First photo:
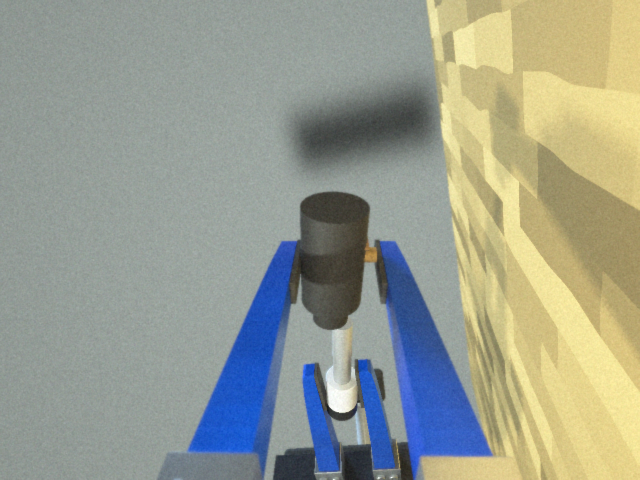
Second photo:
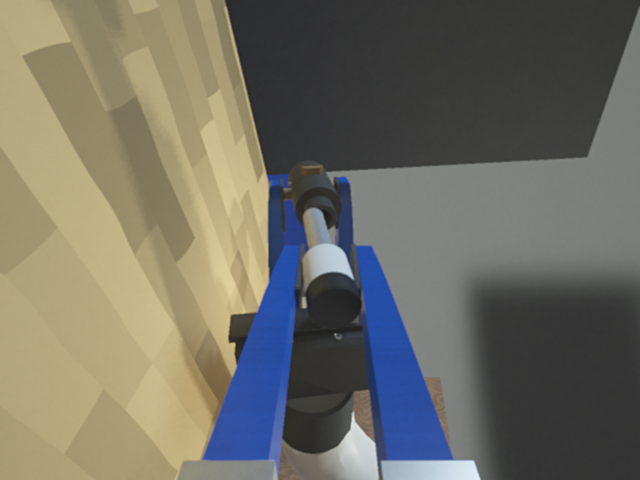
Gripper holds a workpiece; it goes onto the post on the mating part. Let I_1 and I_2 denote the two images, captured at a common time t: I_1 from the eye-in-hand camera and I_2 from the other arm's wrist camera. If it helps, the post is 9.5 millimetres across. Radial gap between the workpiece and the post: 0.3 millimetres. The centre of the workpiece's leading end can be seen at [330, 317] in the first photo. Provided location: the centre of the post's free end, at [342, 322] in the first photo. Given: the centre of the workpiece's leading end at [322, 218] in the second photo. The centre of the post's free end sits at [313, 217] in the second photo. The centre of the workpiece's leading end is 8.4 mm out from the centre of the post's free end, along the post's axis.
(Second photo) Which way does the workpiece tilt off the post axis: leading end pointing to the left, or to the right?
right

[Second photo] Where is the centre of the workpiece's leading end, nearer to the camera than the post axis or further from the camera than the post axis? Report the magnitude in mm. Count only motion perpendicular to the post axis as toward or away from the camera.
6.3 mm further

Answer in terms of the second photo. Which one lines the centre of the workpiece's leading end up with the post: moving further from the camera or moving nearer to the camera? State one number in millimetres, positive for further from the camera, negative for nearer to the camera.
-6.3

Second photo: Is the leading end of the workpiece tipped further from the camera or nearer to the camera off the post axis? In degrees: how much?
2° further
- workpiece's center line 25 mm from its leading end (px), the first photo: [332, 271]
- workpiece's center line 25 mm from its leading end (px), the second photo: [314, 198]
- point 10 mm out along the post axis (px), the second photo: [311, 208]
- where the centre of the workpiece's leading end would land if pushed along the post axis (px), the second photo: [324, 226]
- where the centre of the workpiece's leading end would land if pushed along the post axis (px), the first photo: [330, 330]

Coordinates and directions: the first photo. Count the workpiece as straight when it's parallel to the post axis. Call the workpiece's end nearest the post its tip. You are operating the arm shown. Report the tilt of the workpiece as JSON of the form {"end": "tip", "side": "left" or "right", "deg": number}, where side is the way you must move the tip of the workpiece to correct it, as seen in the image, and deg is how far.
{"end": "tip", "side": "right", "deg": 2}

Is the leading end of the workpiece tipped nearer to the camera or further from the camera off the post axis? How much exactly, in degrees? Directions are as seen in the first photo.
1° nearer
